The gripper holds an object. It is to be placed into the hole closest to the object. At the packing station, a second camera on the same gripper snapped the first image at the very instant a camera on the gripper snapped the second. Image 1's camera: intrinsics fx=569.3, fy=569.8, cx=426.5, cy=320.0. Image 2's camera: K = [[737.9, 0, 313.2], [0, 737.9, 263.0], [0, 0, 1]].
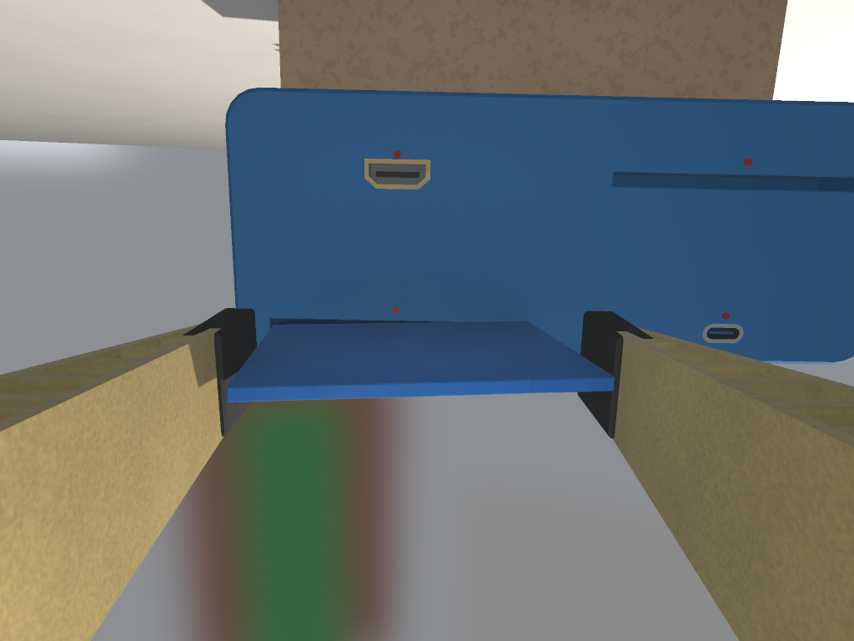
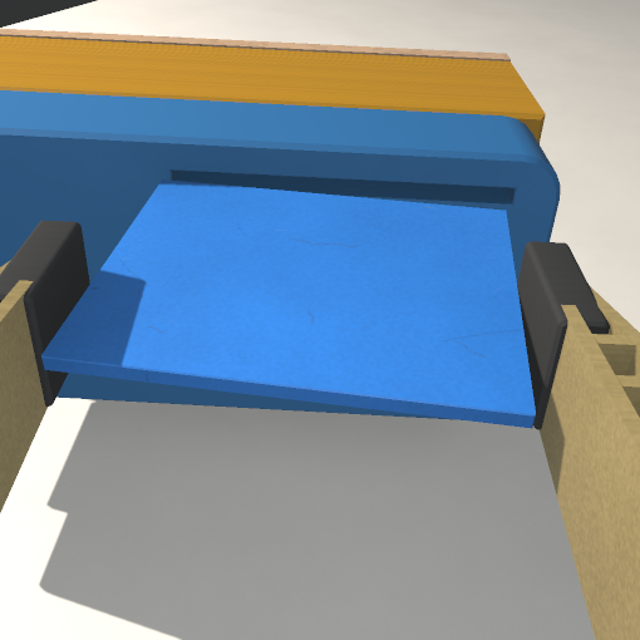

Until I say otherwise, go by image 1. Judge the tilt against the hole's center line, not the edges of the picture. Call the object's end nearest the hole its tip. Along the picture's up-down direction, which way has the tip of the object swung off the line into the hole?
Downward
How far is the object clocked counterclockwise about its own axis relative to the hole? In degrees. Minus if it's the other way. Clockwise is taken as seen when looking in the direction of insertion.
+1
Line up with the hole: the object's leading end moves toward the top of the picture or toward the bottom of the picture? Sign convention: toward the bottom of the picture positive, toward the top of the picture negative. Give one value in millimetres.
+0.9
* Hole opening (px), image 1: (395,327)
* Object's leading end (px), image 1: (404,327)
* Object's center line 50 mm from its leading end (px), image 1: (425,382)
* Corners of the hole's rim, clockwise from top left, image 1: (269,318), (521,323), (520,336), (270,331)
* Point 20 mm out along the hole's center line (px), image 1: (392,347)
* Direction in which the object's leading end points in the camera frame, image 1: [-0.11, -0.18, 0.98]
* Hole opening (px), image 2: (342,188)
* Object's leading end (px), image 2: (329,199)
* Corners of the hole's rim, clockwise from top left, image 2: (171,171), (515,188), (512,204), (172,187)
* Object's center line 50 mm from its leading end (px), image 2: (285,370)
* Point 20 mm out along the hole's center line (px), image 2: (341,236)
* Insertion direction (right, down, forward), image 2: [0.04, -0.52, 0.86]
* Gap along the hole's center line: 3.7 mm
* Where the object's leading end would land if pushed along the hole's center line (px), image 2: (330,191)
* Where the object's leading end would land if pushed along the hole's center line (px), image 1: (404,324)
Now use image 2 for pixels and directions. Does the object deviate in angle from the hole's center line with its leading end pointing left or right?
Right
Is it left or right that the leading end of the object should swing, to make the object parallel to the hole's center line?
Left
